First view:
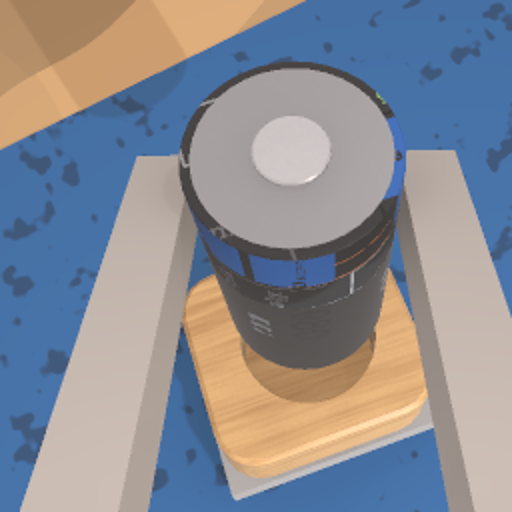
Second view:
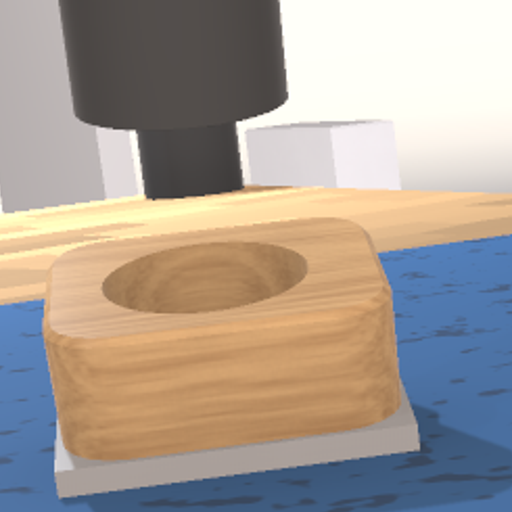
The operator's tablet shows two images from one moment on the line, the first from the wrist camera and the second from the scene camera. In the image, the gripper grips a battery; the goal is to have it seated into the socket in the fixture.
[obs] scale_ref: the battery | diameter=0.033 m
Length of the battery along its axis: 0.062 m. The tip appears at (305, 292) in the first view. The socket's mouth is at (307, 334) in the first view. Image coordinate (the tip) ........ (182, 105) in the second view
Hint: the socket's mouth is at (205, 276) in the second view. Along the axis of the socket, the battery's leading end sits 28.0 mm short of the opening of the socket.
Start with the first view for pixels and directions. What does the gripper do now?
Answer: It's lined up and straight, so slide it straight in.
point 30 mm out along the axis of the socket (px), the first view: (304, 289)
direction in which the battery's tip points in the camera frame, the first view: [0.05, 0.47, 0.88]
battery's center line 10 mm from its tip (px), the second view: (174, 41)
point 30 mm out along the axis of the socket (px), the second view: (180, 93)
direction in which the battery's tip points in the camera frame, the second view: [0.04, 0.90, 0.42]
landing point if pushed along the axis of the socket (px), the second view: (205, 276)
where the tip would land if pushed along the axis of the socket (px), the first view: (307, 334)
